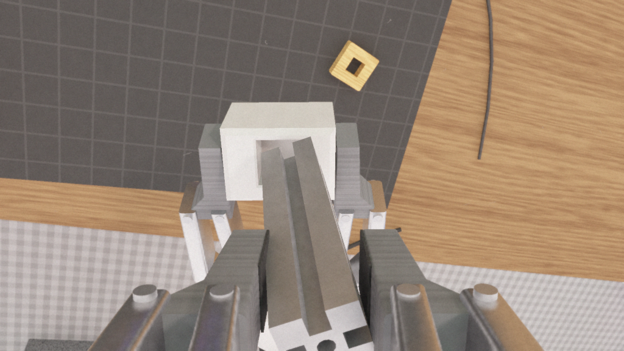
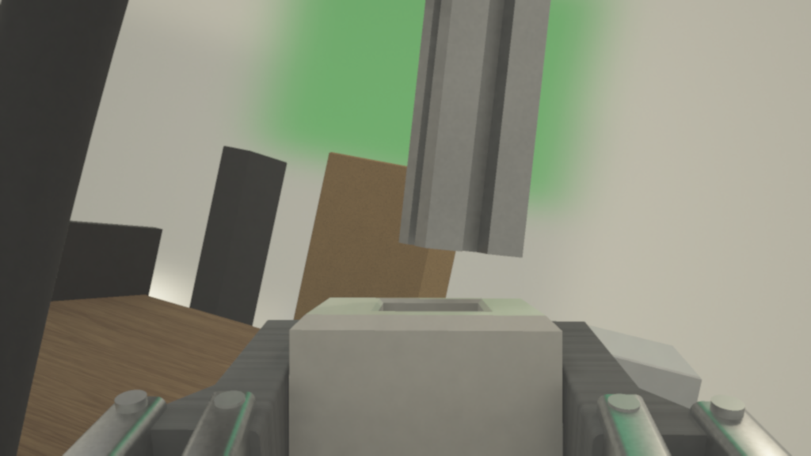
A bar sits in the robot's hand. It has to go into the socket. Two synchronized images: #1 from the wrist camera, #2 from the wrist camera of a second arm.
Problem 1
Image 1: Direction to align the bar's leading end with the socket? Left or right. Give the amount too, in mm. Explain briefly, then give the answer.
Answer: Tip at (293, 166), socket at (281, 163)
Gap along the axis ≈ 10.9 mm
Pushed straight in, it lands at (294, 155)
Its miss has a component of 12.1 px right
Scale that way ≈ 2.43 px/mm
Offset = 12.1 / 2.43 = 5.0 mm
=> 5.0 mm left

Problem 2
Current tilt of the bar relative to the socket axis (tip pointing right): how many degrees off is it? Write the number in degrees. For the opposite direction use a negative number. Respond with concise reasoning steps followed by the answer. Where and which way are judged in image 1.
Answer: Tip at (293, 166)
50 mm back along its center line: (306, 238)
If it were straight, that would be at (288, 238)
The difference has a component of 18.3 px right
At about 3.36 px/mm, that's 18.3 / 3.36 = 5.4 mm
Its back end leans asin(5.4 / 50) = 6° that way, so its tip points left
=> -6

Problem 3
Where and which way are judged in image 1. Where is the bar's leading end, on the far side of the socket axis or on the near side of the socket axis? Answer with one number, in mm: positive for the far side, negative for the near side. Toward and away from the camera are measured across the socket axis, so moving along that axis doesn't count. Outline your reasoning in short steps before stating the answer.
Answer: Image 1: tip at (293, 166), socket at (281, 163)
Image 2: tip at (457, 249), socket at (430, 304)
Let g be the gap along the axis, d the offset away from image 1's camera, and s the offset to the right in image 1
s ≈ 5.0 mm
In image 1 it looks 0.6 mm out along the axis: 0.43 g + 0.9 d - 0.03 s = 0.6
In image 2 it looks 11.3 mm out along the axis: 0.99 g - 0.11 d - 0.01 s = 11.3
Solving: g = 11.0 mm, d = -4.4 mm
=> -4.4

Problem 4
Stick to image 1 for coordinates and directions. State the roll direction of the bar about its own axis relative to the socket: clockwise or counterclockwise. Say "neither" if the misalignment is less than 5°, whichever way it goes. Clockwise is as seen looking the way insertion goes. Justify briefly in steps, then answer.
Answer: Across its tip, its midline runs from (269, 174) to (318, 158)
Matched to the socket, that would run from (268, 168) to (319, 165)
So it's rolled about 17° counterclockwise
=> Counterclockwise

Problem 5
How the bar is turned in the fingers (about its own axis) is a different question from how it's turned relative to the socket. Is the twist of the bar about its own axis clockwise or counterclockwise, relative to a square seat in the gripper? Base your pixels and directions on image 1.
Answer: Counterclockwise
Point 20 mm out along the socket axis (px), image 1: (278, 186)
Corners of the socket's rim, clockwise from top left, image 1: (255, 140), (306, 140), (306, 185), (258, 186)
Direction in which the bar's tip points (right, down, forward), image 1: [-0.11, -0.44, 0.89]
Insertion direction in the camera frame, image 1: [0.00, -0.44, 0.90]
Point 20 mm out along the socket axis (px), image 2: (431, 205)
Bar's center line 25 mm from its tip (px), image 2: (470, 129)
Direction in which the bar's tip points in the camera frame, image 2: [-0.11, 0.99, 0.00]
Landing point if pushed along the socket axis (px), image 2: (457, 302)

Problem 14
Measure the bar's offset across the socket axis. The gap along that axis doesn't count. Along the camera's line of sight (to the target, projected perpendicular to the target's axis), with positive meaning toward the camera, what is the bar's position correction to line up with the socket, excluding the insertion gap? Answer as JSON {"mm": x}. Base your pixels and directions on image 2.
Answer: {"mm": 3.9}
